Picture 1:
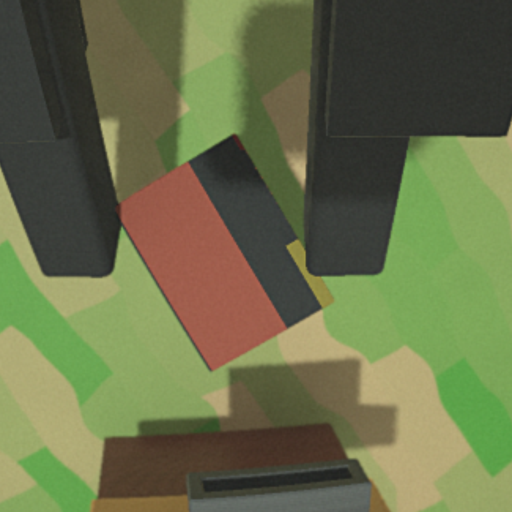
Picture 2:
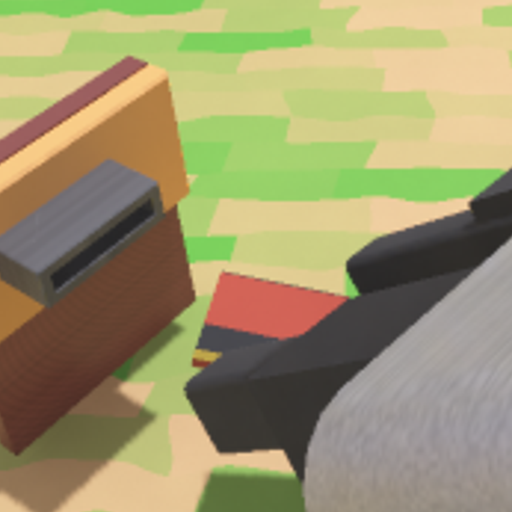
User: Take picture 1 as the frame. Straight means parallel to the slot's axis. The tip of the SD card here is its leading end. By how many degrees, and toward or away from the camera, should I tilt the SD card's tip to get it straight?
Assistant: 8 degrees, away from the camera.
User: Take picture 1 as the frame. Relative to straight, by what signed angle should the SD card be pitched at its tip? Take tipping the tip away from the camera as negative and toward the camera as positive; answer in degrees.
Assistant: -8°
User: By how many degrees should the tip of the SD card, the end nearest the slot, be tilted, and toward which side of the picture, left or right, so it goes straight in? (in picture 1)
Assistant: 30° to the left
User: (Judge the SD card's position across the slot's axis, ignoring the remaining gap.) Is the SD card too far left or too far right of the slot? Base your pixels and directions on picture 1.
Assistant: left
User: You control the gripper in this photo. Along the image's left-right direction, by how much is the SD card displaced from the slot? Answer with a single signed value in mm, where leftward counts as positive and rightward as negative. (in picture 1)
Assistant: +0.9 mm
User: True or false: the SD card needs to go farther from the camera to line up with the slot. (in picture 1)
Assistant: False
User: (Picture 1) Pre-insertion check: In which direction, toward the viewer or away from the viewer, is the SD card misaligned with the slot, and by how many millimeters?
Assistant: Away from the viewer, 5.1 mm
